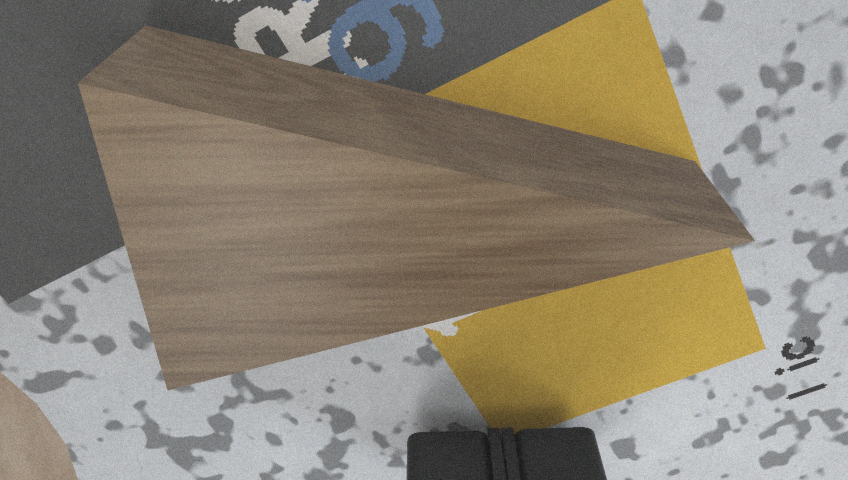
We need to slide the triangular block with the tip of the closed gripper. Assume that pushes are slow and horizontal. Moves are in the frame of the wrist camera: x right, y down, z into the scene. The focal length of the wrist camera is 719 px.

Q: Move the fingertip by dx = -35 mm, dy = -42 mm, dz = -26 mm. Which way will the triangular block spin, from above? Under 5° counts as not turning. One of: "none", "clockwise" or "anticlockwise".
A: clockwise
